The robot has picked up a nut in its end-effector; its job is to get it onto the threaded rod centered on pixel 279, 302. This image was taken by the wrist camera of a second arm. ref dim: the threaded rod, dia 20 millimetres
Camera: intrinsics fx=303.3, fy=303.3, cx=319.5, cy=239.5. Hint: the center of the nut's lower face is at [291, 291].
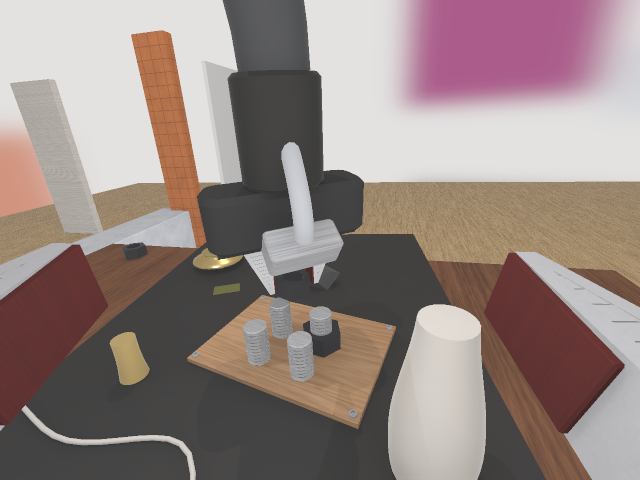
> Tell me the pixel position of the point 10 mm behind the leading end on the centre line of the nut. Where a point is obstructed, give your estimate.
[292, 282]
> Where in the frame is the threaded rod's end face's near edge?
[279, 307]
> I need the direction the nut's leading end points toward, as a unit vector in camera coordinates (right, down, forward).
[-0.13, 0.93, 0.36]
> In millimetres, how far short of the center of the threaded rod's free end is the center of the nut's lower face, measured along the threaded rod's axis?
3.4 mm
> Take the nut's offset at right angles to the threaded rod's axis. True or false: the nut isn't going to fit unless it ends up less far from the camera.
True
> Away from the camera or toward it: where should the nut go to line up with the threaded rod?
Toward it
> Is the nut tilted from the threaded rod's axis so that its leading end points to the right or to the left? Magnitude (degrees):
Left, 10°
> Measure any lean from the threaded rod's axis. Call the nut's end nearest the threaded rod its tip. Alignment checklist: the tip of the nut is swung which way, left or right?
left
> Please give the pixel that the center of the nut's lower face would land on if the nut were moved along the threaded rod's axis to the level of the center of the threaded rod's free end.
[291, 294]
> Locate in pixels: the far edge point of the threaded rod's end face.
[279, 297]
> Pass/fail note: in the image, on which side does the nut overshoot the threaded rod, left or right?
Right
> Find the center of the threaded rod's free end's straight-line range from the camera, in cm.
29.2 cm
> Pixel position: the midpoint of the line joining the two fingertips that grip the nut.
[292, 283]
